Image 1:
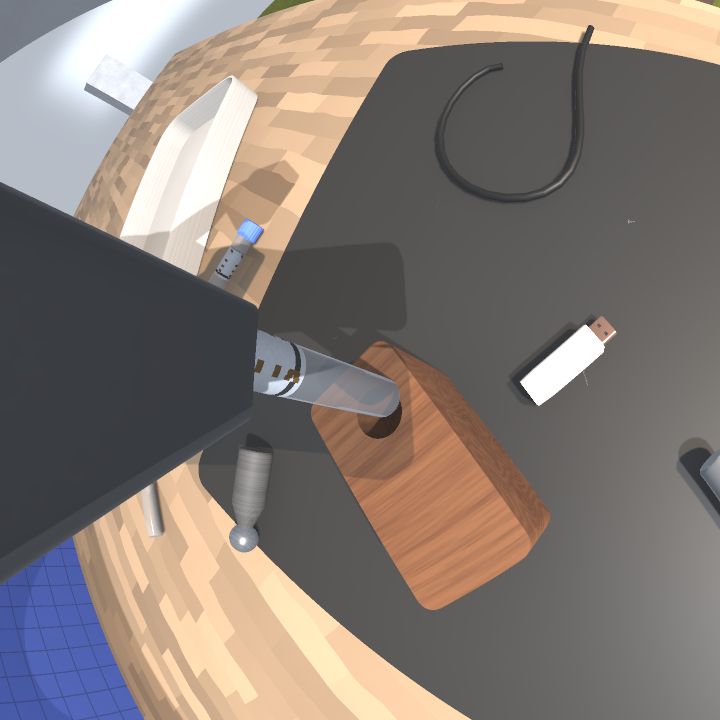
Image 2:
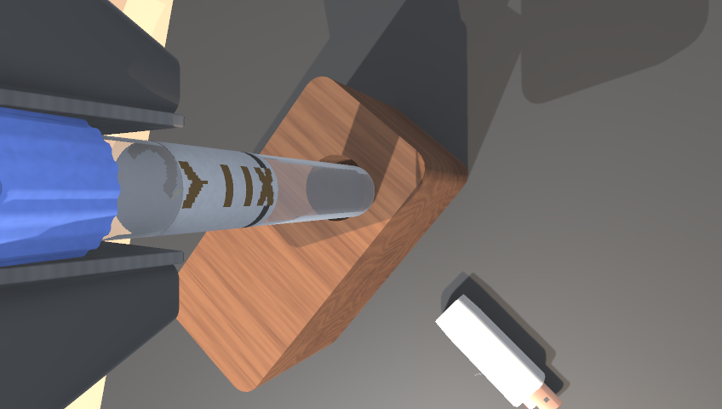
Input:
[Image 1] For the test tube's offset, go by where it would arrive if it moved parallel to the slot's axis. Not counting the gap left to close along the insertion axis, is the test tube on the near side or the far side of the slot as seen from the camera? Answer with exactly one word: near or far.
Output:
near
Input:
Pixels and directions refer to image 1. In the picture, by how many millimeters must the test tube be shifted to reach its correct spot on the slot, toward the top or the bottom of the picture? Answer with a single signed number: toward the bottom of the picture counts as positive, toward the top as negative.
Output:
+4.4 mm
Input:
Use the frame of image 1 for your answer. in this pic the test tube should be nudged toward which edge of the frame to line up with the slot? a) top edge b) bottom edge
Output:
b
